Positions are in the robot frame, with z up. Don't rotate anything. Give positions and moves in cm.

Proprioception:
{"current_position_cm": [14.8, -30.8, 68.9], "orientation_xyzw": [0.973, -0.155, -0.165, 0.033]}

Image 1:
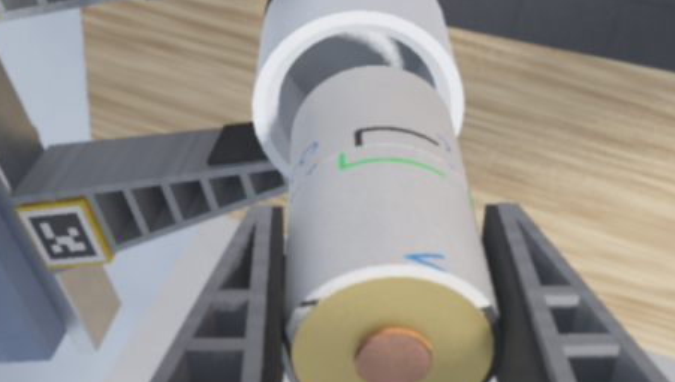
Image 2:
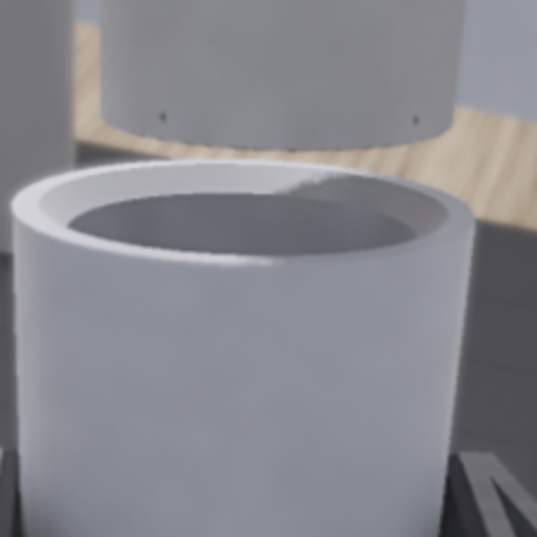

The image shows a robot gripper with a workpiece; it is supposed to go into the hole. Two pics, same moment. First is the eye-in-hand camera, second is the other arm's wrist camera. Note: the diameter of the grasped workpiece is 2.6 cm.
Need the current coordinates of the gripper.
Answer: [14.8, -30.8, 68.9]
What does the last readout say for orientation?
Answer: [0.973, -0.155, -0.165, 0.033]
